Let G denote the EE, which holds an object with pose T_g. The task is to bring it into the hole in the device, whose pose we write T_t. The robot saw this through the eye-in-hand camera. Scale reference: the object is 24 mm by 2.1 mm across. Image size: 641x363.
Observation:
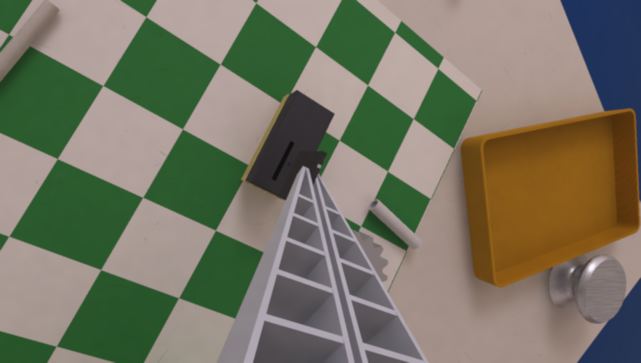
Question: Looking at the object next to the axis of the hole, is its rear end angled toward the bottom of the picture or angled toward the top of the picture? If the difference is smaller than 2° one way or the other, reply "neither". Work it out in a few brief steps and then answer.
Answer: Leading end at (290, 173)
30 mm back along its center line: (312, 177)
If it were straight, that would be at (310, 176)
The difference has a component of 1.1 px toward the bottom of the picture
At about 2.31 px/mm, that's 1.1 / 2.31 = 0.5 mm
Its rear end leans asin(0.5 / 30) = 1° that way, so its leading end points toward the top of the picture
Answer: neither

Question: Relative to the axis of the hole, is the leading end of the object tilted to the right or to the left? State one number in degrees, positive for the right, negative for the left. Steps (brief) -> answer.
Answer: Leading end at (290, 173)
30 mm back along its center line: (312, 177)
If it were straight, that would be at (310, 176)
The difference has a component of 2.0 px to the right
At about 2.18 px/mm, that's 2.0 / 2.18 = 0.9 mm
Its rear end leans asin(0.9 / 30) = 2° that way, so its leading end points to the left
Answer: -2

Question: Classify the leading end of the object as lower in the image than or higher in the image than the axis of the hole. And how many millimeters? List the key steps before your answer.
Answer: Leading end at (290, 173), hole at (283, 160)
Gap along the axis ≈ 21.4 mm
Pushed straight in, it lands at (280, 172)
Its miss has a component of 11.1 px toward the bottom of the picture
Scale that way ≈ 1.75 px/mm
Offset = 11.1 / 1.75 = 6.3 mm
Answer: 6.3 mm lower

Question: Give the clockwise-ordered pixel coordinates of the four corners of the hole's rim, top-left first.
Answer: (290, 140), (294, 143), (275, 181), (271, 179)

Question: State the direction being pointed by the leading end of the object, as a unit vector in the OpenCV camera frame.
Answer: [-0.39, -0.07, 0.92]

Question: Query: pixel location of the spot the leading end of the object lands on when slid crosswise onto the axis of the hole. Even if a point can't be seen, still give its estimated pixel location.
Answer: (293, 161)
